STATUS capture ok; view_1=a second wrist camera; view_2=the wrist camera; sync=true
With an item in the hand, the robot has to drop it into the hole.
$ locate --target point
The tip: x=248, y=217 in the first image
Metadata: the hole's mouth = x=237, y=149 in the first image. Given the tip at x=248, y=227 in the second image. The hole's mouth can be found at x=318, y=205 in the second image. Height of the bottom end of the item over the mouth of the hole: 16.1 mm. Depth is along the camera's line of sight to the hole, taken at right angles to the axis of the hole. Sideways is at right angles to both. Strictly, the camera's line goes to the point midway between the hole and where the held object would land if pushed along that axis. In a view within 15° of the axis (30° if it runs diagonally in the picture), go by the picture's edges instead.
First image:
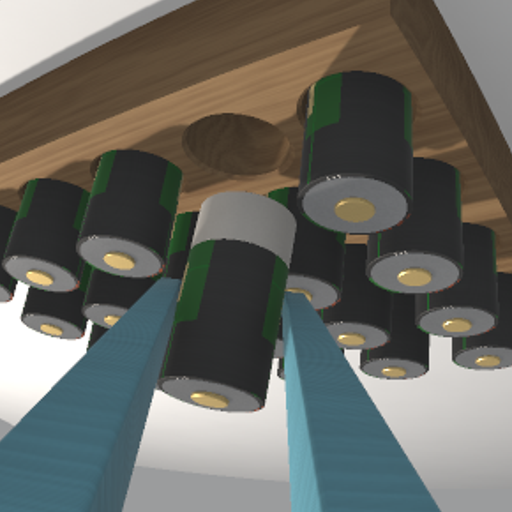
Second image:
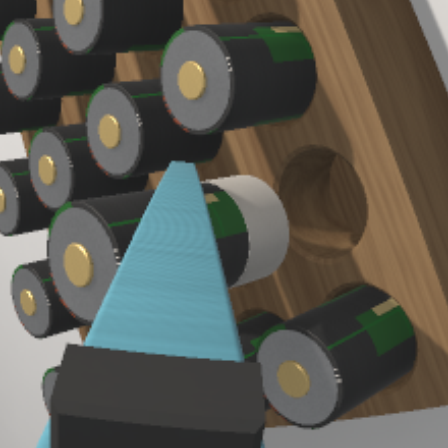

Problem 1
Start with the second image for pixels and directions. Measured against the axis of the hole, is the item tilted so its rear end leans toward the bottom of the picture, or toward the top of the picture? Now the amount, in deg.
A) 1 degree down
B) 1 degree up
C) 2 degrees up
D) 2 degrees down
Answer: C
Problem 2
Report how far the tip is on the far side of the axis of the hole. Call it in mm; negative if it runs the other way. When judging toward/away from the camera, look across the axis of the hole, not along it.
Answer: 9.5
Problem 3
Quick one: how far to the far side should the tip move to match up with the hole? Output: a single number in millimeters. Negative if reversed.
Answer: -9.5
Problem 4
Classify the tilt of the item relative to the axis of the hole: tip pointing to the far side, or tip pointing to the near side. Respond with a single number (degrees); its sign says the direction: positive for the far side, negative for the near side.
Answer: 2
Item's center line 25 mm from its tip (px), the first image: x=230, y=302
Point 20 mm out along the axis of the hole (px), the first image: x=227, y=212
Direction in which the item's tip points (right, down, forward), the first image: [0.18, -0.84, 0.52]
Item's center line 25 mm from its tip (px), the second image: x=172, y=244
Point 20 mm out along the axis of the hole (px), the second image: x=264, y=222
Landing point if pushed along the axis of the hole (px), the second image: x=291, y=213
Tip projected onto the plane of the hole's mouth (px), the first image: x=255, y=168
